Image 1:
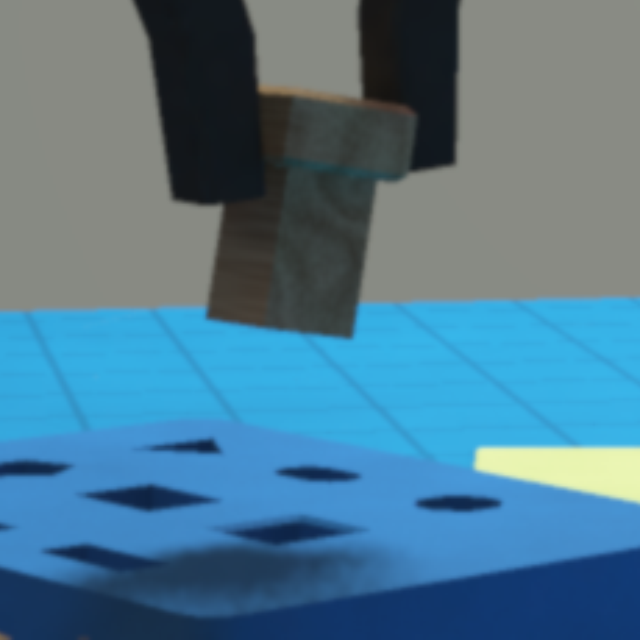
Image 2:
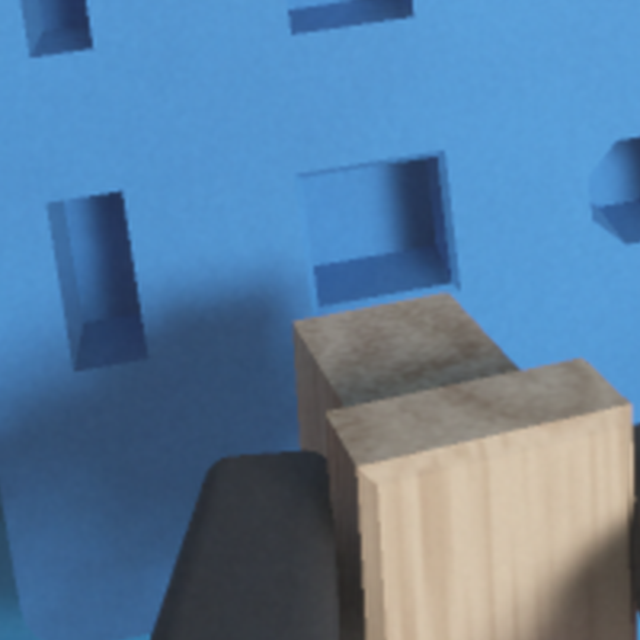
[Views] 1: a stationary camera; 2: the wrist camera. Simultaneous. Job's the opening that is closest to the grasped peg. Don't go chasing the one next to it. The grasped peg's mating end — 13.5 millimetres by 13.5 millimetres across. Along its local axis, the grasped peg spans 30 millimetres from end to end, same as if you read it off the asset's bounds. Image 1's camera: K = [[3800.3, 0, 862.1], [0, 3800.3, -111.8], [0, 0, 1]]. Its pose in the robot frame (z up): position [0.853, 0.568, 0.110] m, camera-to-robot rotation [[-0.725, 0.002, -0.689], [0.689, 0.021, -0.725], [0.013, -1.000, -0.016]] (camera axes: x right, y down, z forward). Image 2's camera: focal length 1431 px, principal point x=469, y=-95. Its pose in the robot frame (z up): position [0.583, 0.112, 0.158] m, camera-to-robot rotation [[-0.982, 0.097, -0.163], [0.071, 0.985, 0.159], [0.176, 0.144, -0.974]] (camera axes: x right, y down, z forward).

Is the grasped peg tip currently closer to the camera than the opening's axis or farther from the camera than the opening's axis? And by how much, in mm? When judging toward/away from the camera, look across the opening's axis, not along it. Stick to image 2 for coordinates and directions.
Farther, 1.9 mm
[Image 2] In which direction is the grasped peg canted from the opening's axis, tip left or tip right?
Left
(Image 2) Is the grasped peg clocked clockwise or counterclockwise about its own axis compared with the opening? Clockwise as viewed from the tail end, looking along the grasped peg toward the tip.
Clockwise
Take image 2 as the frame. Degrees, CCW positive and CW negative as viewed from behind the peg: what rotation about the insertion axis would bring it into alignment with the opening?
4.0°
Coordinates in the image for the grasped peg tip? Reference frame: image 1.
x=279, y=329
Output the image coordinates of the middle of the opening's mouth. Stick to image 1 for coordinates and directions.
x=288, y=529
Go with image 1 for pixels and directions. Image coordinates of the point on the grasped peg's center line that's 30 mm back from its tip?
x=315, y=95
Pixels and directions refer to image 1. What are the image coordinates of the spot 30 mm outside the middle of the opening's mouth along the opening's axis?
x=290, y=295
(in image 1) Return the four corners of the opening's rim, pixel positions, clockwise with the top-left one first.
x=210, y=528, x=298, y=515, x=365, y=530, x=276, y=543
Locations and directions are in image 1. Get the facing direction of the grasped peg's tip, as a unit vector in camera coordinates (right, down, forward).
[-0.13, 0.98, -0.12]
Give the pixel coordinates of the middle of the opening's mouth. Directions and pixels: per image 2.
x=378, y=234
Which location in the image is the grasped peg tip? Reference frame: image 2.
x=375, y=383
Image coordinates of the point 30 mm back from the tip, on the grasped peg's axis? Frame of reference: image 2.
x=510, y=579
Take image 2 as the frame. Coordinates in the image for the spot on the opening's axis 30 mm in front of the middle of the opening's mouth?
x=421, y=369
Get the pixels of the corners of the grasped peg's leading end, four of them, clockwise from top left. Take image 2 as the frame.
x=292, y=321, x=448, y=291, x=455, y=441, x=301, y=476
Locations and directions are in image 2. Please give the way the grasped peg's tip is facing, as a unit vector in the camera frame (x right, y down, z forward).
[-0.35, -0.11, 0.93]
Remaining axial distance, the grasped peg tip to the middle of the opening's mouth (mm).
26.1 mm
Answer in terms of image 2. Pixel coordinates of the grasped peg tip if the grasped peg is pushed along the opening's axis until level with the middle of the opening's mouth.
x=346, y=262
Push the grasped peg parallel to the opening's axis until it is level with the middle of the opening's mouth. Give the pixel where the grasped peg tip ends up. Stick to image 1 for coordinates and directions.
x=276, y=535
